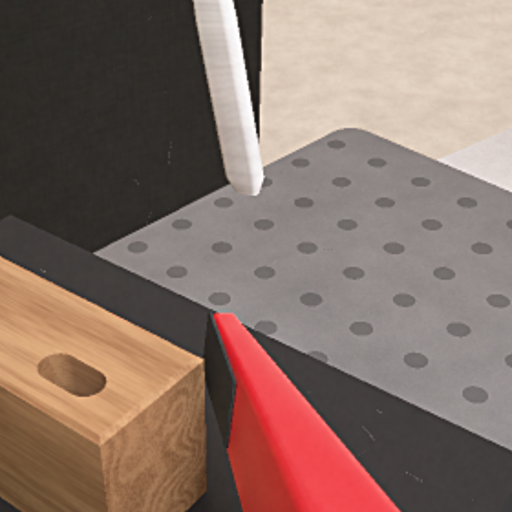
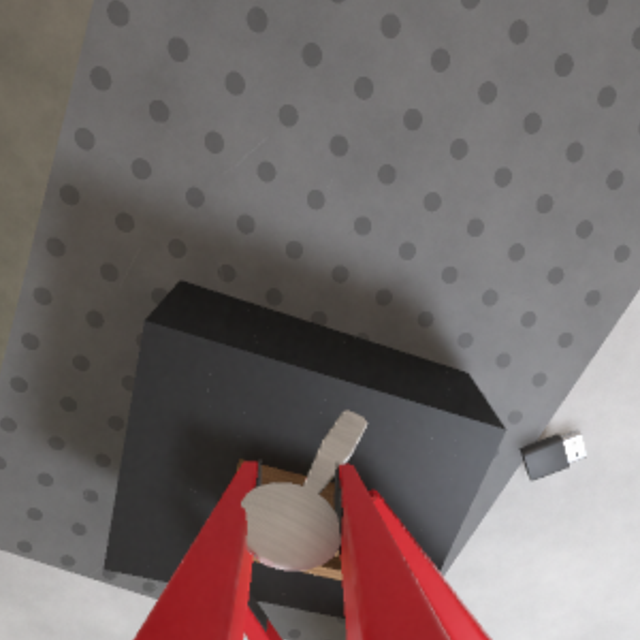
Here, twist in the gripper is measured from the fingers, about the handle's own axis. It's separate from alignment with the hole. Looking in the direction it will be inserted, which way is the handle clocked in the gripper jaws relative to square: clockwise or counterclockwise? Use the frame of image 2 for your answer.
Clockwise
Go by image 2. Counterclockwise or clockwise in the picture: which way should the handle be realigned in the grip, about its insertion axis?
counterclockwise
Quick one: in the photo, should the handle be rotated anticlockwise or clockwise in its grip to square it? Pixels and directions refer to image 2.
It should be rotated anticlockwise in its grip.
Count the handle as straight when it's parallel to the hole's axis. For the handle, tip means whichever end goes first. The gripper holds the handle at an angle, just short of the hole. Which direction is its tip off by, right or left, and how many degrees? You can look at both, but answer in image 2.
Right, 13 degrees
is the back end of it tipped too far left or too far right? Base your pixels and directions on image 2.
left
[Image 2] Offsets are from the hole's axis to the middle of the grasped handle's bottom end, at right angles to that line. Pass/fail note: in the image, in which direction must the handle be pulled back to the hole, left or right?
Left
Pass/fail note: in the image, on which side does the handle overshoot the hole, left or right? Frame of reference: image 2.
Right
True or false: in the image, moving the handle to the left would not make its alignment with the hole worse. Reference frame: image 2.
True
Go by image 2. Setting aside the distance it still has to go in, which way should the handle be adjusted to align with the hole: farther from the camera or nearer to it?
Farther
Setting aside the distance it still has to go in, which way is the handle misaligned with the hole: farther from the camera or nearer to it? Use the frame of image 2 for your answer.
Nearer
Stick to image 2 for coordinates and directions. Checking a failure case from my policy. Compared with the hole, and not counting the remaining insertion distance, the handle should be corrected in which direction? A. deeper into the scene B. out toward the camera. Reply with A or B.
A
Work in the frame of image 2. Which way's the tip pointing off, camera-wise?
Away from the camera.
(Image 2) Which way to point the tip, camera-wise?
Toward the camera.
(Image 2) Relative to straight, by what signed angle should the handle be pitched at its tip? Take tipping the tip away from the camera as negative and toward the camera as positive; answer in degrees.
+7°
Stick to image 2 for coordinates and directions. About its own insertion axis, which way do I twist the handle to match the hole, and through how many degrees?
Counterclockwise, through 7 degrees.
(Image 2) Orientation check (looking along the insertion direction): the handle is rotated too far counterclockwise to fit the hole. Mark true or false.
False
